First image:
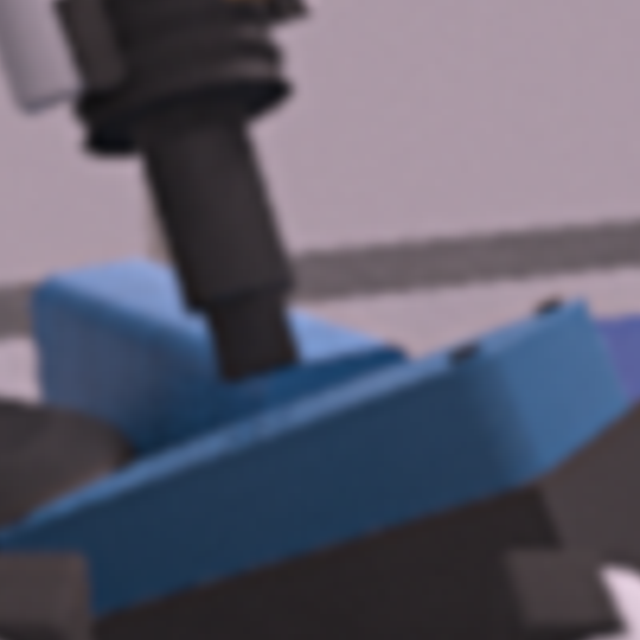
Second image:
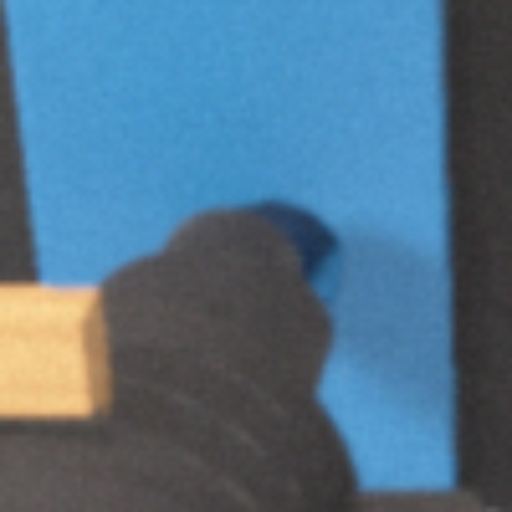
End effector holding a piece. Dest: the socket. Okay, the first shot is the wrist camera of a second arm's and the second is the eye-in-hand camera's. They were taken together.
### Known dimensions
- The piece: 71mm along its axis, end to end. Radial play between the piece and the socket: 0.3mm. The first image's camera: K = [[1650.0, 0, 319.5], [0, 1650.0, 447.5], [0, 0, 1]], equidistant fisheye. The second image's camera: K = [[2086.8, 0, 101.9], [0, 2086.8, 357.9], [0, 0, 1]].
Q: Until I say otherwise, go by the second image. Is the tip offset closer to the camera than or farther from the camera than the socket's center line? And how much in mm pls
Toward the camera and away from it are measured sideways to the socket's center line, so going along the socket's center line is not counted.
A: Closer, 3 mm

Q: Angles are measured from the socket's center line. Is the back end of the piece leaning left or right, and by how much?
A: Left, 9.9°

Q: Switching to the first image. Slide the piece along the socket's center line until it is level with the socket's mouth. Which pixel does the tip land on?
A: [281, 417]

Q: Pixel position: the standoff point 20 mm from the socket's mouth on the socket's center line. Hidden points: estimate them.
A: [202, 314]

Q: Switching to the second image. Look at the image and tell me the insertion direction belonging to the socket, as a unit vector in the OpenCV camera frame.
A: [0.06, -0.46, 0.88]

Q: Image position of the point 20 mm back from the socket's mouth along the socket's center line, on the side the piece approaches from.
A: [273, 365]

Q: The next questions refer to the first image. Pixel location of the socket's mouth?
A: [252, 430]

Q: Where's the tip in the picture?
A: [263, 373]

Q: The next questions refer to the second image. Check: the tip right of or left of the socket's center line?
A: Left

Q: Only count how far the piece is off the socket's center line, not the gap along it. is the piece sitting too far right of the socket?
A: no

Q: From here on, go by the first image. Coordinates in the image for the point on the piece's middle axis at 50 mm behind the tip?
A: [177, 81]

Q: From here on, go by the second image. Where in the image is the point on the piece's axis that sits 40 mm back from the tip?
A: [137, 486]

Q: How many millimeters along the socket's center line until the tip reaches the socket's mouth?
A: 8 mm

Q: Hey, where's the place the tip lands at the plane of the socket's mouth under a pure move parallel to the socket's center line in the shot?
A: [232, 238]

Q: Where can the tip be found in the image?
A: [231, 271]

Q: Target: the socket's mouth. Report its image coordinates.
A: [271, 270]

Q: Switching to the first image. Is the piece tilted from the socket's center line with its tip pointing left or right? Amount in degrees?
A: Left, 6.7°

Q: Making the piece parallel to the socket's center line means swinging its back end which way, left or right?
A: Left
